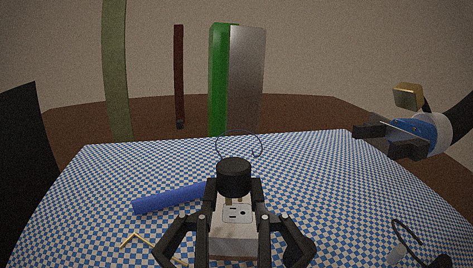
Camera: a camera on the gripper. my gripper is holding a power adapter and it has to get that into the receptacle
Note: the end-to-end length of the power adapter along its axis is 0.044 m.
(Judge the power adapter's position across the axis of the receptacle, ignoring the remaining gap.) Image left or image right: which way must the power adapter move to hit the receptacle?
Image right
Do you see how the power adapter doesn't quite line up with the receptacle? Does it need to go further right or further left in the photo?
It needs to go further right.
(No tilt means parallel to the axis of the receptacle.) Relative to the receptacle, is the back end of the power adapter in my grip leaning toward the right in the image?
No
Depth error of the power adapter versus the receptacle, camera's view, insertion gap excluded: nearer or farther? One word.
nearer
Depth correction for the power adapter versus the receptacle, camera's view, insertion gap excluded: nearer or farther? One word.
farther
